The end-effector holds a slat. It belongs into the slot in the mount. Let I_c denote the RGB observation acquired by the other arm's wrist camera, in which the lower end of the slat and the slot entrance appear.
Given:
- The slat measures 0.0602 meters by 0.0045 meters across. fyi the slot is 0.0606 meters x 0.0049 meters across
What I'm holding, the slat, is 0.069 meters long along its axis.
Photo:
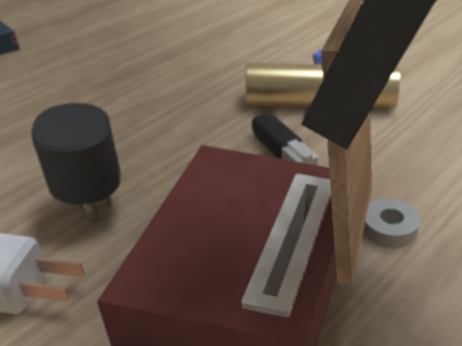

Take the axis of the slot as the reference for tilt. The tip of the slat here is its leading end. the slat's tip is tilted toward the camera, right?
yes

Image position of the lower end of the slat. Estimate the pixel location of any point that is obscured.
(356, 230)

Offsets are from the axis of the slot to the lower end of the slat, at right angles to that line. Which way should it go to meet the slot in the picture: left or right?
Left

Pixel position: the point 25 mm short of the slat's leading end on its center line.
(353, 164)

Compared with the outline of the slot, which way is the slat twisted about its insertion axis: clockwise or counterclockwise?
It's twisted counterclockwise.

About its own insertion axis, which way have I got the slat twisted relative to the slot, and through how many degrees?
Counterclockwise, through 3 degrees.

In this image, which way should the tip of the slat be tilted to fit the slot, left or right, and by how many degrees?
Left, 8 degrees

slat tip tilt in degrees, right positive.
8

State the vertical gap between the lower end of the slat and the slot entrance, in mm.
5.9 mm

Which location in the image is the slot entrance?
(293, 234)

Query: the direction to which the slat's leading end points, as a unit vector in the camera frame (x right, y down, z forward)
[0.06, 0.79, 0.61]

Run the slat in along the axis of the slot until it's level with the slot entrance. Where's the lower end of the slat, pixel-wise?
(355, 243)

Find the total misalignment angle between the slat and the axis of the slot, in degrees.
11°
